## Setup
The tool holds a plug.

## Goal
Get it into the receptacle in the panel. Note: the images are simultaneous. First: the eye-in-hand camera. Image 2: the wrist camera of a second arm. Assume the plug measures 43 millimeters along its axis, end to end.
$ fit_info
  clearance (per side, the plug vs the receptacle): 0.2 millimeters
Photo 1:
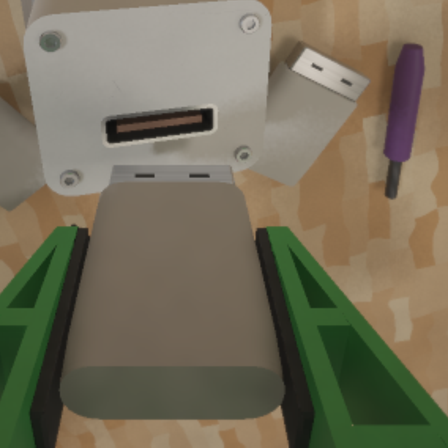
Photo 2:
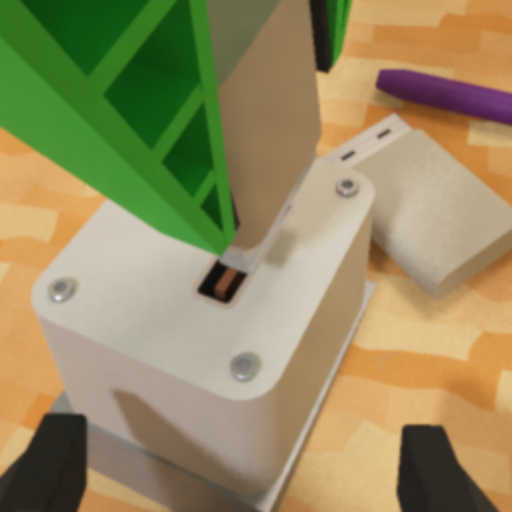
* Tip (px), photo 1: (172, 175)
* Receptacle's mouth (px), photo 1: (161, 125)
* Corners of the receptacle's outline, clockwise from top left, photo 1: (104, 120), (213, 107), (213, 130), (107, 144)
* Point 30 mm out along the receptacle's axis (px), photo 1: (192, 217)
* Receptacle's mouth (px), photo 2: (246, 245)
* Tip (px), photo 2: (270, 206)
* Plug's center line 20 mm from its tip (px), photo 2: (253, 130)
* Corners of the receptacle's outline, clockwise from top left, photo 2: (262, 193), (293, 203), (228, 305), (194, 292)
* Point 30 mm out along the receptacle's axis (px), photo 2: (238, 115)
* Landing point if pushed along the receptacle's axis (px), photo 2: (271, 254)
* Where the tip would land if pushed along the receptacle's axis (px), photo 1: (161, 143)

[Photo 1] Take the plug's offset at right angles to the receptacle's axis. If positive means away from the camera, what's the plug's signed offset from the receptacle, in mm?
+4.8 mm

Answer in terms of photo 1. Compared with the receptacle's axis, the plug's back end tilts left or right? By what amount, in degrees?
11° left

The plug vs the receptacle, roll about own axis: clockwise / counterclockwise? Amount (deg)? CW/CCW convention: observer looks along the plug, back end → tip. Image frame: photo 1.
1° clockwise

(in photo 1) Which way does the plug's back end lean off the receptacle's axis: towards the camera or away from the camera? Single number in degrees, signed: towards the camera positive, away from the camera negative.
4

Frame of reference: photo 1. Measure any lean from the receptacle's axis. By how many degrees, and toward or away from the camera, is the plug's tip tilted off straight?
4 degrees, away from the camera.

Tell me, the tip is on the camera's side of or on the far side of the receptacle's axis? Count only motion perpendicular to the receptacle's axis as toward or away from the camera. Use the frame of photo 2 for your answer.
Camera's side

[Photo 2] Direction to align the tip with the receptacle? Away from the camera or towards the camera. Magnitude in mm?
2.3 mm away
